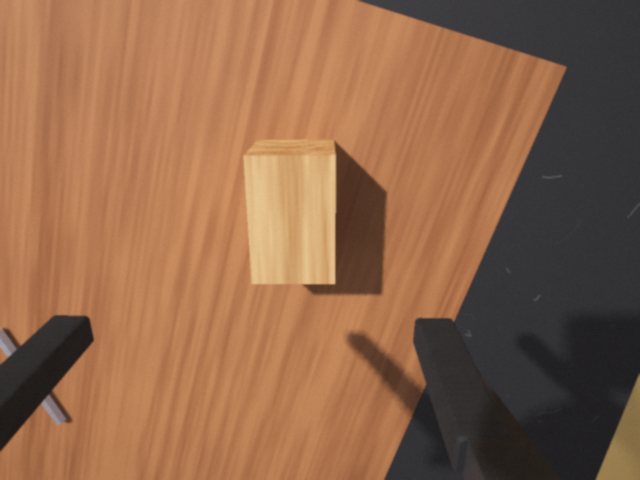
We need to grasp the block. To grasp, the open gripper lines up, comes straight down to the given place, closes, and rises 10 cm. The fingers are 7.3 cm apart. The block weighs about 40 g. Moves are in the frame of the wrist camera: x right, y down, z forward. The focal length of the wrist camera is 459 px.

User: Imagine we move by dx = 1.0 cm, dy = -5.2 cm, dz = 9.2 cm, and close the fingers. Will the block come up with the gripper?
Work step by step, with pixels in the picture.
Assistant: Open fingertips: [221, 165] and [391, 166]
Their height above the table: 1.1 cm
Way in: clear.
The fingers overlap it by 2.8 cm from their tips.
Width at the pads: 3.3 cm
Once gripped, the pads press on it head-on.
Weight: about 40 g
Center of mass: [294, 208], 1.6 cm horizontally from the middle of where it's gripped
The pads can hold that.
Answer: Yes.
